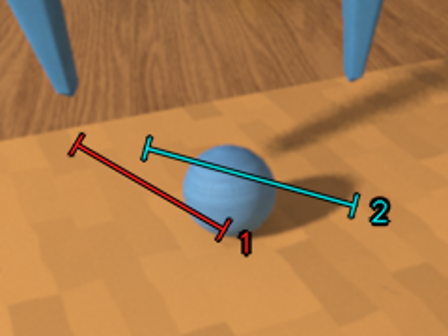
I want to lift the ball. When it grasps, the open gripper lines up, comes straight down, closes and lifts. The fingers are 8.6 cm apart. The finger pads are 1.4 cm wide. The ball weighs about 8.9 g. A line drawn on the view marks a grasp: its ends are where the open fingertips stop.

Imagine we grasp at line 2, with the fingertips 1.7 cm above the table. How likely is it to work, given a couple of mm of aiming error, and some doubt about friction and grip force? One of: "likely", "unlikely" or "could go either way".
likely
